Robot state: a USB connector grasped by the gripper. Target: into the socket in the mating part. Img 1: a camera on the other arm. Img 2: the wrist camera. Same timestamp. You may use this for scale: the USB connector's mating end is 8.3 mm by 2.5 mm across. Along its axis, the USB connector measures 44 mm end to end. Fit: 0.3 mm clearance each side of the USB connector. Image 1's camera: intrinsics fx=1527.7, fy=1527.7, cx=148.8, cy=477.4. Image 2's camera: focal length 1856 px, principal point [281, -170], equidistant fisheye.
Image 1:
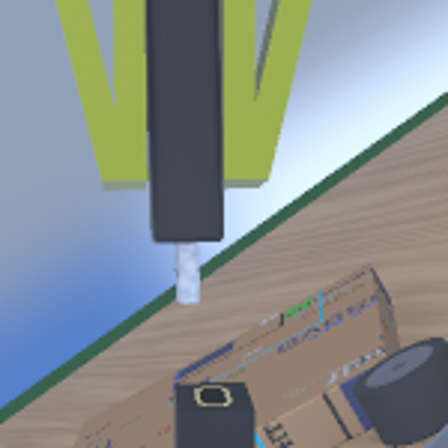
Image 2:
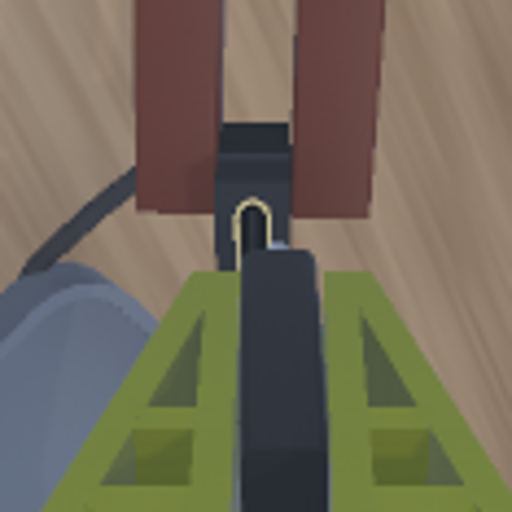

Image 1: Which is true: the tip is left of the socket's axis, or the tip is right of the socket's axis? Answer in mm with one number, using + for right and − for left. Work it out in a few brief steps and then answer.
Tip at [188, 302], socket at [213, 396]
Gap along the axis ≈ 11.5 mm
Pushed straight in, it lands at [188, 397]
Its miss has a component of 24.4 px left
Scale that way ≈ 8.39 px/mm
Offset = 24.4 / 8.39 = 2.9 mm
Answer: -2.9

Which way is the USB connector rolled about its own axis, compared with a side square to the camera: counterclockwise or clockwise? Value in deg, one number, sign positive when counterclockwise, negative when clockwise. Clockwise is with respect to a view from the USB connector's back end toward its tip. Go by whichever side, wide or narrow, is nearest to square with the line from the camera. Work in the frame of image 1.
3

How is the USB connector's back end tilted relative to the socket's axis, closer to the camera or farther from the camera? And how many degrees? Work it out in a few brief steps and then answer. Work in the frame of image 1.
If it were straight, the USB connector would be seen about 80° from end-on
It's seen about 87° from end-on
Its back end leans 87 - 80 = 7° farther from the camera, so its tip points closer to the camera
Answer: Farther, 7°

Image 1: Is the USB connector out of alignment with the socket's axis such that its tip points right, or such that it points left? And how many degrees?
Right, 1°
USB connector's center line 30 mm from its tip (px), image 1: [180, 37]
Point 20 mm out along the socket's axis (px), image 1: [212, 228]
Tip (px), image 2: [277, 273]
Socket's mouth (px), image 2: [252, 239]
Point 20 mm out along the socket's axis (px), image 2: [250, 306]
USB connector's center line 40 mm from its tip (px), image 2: [284, 483]
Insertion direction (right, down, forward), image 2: [0.00, -0.15, 0.99]
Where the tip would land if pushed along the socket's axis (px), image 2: [277, 236]

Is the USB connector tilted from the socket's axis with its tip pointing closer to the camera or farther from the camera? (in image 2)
Closer
